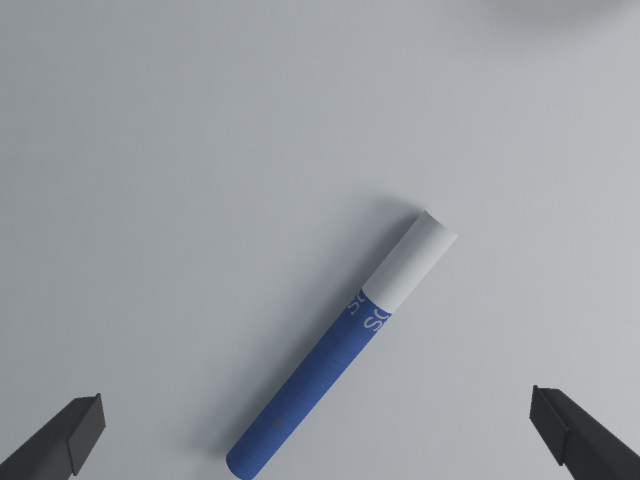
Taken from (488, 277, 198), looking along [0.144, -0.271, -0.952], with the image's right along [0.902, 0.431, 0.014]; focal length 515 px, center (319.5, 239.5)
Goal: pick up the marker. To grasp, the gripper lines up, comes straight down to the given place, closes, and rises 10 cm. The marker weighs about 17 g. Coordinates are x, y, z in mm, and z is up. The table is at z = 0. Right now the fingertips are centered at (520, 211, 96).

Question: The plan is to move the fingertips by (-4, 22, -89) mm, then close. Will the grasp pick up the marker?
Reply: No.

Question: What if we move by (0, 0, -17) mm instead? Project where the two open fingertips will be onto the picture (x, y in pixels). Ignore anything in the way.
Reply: (128, 369) and (504, 362)
